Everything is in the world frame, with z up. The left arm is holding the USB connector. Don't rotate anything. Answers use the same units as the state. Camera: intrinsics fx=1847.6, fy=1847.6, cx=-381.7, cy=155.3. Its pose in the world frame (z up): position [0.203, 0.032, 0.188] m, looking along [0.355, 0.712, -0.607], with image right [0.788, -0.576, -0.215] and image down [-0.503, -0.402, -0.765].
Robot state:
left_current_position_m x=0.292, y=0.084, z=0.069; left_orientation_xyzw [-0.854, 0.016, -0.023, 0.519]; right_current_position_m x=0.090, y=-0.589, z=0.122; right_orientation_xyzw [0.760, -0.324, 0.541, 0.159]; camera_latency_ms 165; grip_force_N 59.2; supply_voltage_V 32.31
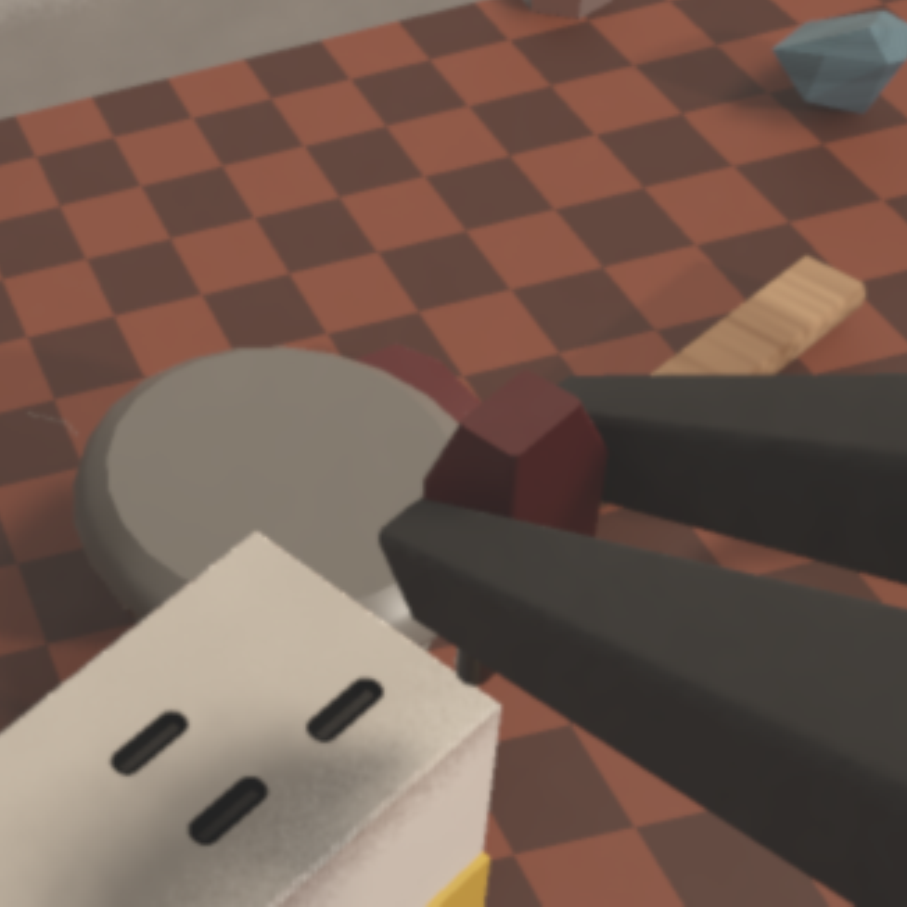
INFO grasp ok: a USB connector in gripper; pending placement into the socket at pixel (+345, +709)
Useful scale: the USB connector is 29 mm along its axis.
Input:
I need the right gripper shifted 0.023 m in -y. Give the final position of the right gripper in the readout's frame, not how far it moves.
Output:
x=0.090, y=-0.612, z=0.122
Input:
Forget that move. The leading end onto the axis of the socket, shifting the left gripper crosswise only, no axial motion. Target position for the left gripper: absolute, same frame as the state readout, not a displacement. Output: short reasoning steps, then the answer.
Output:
Now at x=0.292, y=0.084, z=0.069
Move by x=-0.005, y=0.010, z=0.000
x: 0.292 - 0.005 = 0.287
y: 0.084 + 0.010 = 0.094
z: 0.069 + 0.000 = 0.069
Final answer: x=0.287, y=0.094, z=0.069
